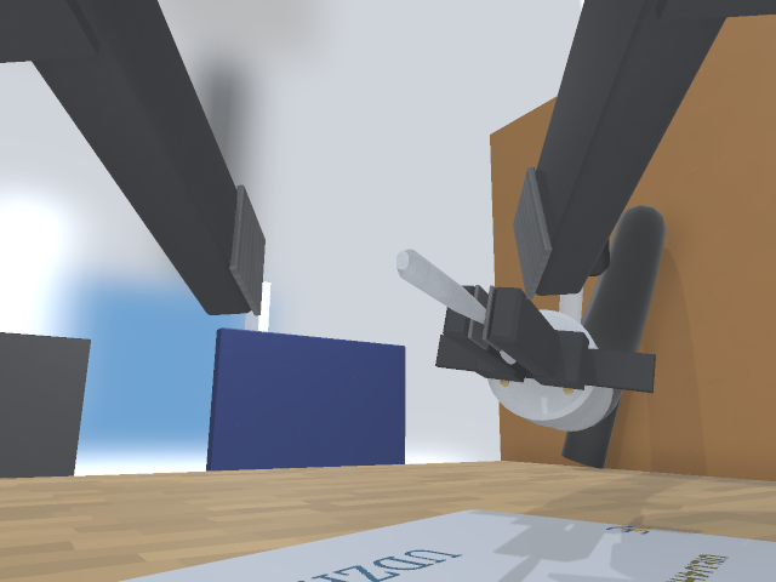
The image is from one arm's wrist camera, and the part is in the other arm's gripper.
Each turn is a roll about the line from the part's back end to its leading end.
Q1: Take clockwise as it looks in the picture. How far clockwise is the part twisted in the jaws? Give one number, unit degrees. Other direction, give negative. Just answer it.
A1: -8
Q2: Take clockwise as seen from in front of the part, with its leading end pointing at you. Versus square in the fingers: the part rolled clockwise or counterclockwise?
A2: counterclockwise
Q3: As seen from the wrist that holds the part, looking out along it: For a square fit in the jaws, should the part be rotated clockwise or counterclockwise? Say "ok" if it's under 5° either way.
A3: counterclockwise
